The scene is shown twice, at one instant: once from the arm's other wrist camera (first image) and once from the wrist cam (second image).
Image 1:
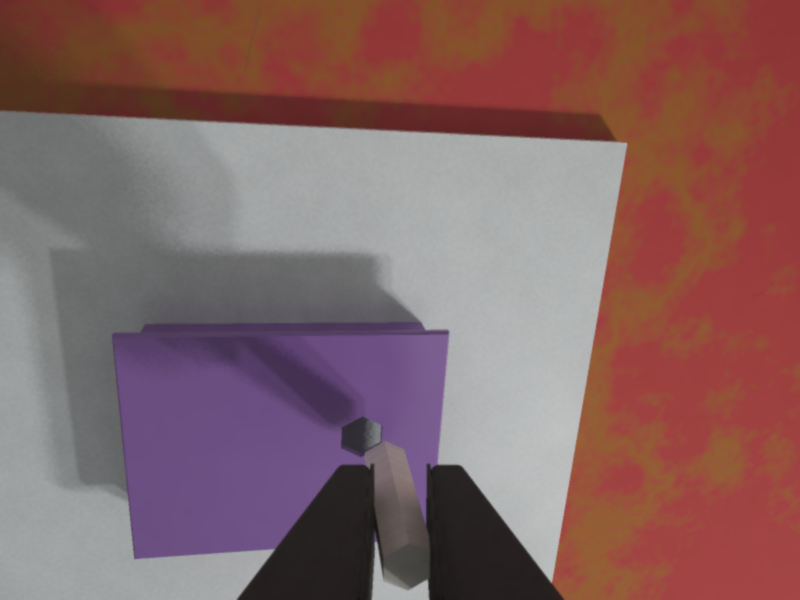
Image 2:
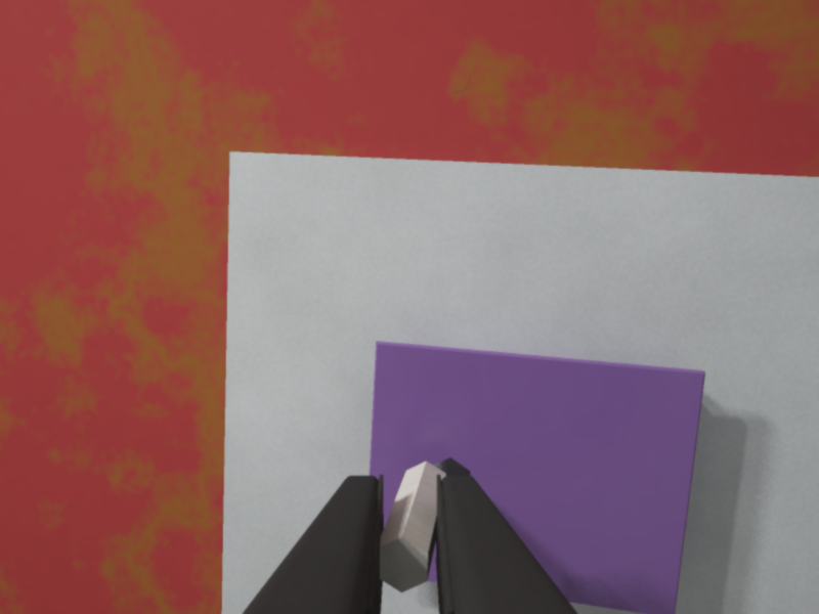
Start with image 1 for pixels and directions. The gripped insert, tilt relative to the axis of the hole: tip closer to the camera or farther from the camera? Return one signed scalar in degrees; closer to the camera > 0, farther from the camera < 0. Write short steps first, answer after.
Tip at (384, 460)
30 mm back along its center line: (408, 566)
If it were straight, that would be at (412, 568)
The difference has a component of 3.2 px closer to the camera
At about 5.0 px/mm, that's 3.2 / 5.0 = 0.6 mm
Its rear end leans asin(0.6 / 30) = 1° that way, so its tip points farther from the camera
Final answer: -1

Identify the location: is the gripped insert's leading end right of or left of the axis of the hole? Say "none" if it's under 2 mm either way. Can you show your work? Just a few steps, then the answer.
Tip at (384, 460), hole at (361, 437)
Gap along the axis ≈ 6.7 mm
Pushed straight in, it lands at (380, 443)
Its miss has a component of 16.6 px right
Scale that way ≈ 4.76 px/mm
Offset = 16.6 / 4.76 = 3.5 mm
Final answer: right

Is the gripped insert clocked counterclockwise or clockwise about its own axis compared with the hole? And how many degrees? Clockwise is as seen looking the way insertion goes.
counterclockwise, 3 degrees

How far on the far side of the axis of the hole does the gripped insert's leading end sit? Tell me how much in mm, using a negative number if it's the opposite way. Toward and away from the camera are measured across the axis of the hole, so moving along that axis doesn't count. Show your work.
Image 1: tip at (384, 460), hole at (361, 437)
Image 2: tip at (426, 483), hole at (449, 480)
Let g be the gap along the axis, d the offset away from image 1's camera, and s the offset to the right in image 1
s ≈ 3.5 mm
In image 1 it looks 5.6 mm out along the axis: 0.53 g + 0.85 d - 0.02 s = 5.6
In image 2 it looks 1.9 mm out along the axis: 0.4 g - 0.83 d + 0.39 s = 1.9
Solving: g = 6.6 mm, d = 2.5 mm
Final answer: 2.5

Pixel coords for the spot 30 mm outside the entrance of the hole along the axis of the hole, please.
(382, 533)

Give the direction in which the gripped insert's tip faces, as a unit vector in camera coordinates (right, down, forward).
[-0.15, -0.31, 0.94]

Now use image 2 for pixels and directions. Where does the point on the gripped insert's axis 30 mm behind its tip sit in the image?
(401, 564)

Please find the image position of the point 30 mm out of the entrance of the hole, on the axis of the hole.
(428, 552)

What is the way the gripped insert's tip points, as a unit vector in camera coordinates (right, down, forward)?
[0.15, -0.15, 0.98]

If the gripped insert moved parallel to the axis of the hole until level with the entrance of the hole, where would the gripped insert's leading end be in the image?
(430, 470)

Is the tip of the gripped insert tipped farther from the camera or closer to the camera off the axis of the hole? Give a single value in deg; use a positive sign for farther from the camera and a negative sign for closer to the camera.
-1
